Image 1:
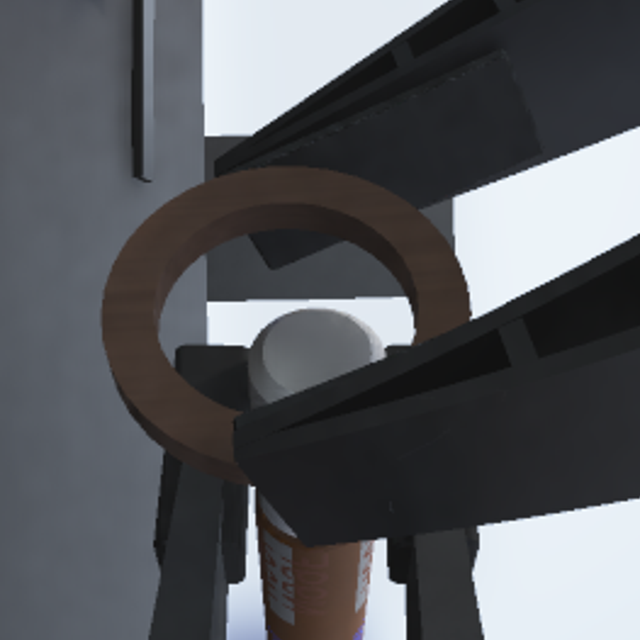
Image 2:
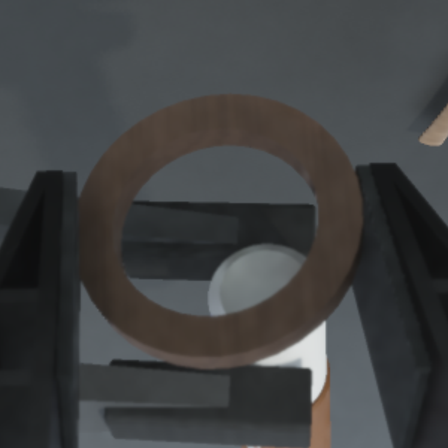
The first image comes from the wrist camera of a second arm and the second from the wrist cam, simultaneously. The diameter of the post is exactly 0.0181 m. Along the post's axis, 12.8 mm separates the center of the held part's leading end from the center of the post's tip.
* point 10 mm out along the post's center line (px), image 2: x=261, y=264
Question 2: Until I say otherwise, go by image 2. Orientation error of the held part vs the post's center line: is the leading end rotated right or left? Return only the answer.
right
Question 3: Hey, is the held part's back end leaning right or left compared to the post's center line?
left
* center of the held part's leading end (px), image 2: x=219, y=233
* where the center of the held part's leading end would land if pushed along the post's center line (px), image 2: x=226, y=269
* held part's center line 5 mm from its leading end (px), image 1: x=285, y=303
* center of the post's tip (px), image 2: x=265, y=291
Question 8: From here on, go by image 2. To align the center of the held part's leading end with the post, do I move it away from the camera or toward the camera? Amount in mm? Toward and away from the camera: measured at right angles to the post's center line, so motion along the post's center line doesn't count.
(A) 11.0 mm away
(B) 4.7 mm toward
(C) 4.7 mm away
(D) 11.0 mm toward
B
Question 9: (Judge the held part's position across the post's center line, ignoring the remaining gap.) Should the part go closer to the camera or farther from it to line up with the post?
Closer
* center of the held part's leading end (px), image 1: x=286, y=327
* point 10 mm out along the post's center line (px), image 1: x=317, y=302
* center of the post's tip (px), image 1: x=317, y=351
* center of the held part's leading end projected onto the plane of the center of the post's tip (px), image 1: x=288, y=390
